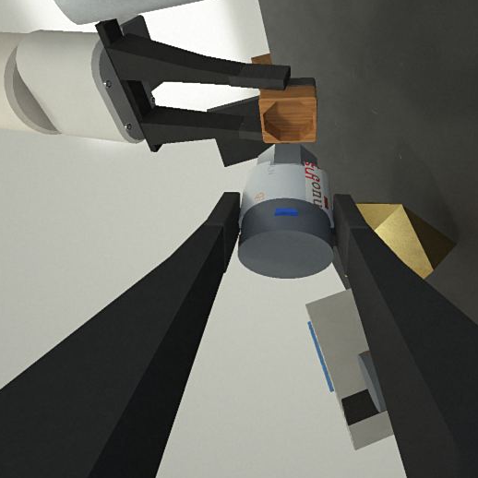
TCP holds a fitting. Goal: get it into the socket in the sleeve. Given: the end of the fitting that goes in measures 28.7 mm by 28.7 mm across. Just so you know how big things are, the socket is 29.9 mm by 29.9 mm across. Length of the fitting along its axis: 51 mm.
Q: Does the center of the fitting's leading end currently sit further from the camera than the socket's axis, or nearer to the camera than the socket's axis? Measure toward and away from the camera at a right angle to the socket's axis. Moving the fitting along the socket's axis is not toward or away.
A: Nearer
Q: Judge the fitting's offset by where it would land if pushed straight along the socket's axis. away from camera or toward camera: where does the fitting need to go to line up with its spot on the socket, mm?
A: away from camera, 2.2 mm
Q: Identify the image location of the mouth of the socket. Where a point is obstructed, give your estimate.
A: [288, 121]
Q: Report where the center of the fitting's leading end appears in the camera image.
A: [287, 163]
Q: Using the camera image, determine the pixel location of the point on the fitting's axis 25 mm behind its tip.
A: [286, 203]
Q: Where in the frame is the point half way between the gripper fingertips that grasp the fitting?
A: [286, 212]
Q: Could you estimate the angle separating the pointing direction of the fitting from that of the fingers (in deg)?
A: 32
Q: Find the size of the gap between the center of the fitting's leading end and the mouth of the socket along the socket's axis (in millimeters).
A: 37.5
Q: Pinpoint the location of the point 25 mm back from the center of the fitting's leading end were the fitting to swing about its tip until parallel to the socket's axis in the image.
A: [286, 203]
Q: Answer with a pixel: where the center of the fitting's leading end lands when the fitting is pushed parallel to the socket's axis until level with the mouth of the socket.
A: [288, 118]
